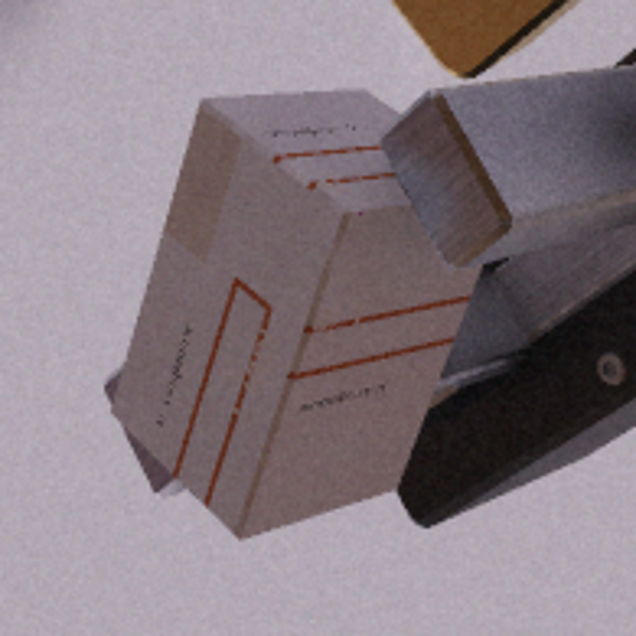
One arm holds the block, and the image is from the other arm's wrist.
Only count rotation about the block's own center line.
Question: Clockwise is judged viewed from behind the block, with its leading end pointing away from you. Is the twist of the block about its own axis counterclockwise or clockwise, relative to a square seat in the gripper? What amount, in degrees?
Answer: Clockwise, 30°

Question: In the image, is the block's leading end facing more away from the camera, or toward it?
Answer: Toward

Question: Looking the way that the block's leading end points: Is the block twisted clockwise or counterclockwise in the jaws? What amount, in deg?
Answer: Clockwise, 30°

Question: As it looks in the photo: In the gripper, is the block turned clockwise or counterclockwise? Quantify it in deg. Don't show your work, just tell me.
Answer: Counterclockwise, 30°
